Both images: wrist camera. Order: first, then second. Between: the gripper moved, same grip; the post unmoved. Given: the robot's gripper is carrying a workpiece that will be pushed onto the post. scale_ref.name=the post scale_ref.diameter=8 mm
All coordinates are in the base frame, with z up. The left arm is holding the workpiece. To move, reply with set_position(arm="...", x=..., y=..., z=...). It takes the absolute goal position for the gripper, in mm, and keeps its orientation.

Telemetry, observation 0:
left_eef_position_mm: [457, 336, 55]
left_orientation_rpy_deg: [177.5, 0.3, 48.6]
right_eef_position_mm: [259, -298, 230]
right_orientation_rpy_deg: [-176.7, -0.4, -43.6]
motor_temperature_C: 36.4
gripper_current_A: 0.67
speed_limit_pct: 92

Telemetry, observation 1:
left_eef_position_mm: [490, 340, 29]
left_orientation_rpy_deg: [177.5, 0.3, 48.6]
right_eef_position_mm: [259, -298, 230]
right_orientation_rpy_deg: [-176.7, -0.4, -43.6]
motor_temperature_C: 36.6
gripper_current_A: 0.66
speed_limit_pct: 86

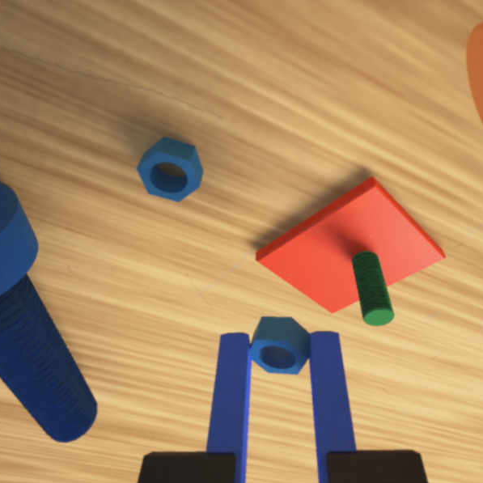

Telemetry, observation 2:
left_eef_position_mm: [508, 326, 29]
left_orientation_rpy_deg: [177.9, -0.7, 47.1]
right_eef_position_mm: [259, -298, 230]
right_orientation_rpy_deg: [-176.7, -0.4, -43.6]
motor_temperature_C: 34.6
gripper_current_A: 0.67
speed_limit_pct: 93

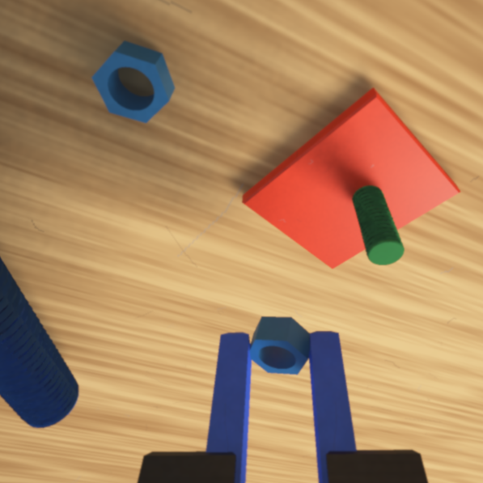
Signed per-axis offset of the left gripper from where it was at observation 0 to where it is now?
[51, -10, -26]
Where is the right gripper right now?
[259, -298, 230]
